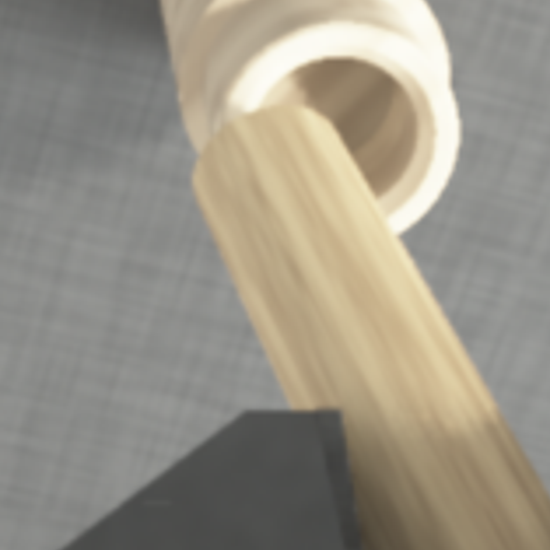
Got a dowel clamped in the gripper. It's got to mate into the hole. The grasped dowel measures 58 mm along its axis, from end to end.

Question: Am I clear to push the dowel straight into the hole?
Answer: Not yet. Tilt the dowel's tail end 7 degrees to the left and 17 degrees toward the viewer, pivoting on its tip. Move the dowel 6.0 mm to the right and 2.1 mm away from the viewer. Then slide it straight in.
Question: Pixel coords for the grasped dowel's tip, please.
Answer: (267, 169)
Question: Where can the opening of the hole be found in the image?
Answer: (336, 141)
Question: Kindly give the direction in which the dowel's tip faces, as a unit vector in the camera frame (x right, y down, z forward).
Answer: [-0.29, -0.51, 0.81]
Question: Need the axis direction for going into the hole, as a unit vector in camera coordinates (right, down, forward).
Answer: [-0.09, -0.30, 0.95]
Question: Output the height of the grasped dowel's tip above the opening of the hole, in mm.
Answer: 5.5 mm
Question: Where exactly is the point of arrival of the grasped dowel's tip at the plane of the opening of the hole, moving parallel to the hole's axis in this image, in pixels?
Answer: (259, 143)
